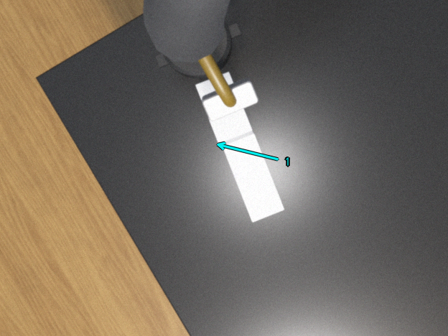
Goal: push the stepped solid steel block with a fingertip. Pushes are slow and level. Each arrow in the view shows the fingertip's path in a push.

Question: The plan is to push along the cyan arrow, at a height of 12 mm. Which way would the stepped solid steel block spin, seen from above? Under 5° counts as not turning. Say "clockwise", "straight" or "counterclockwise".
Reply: clockwise
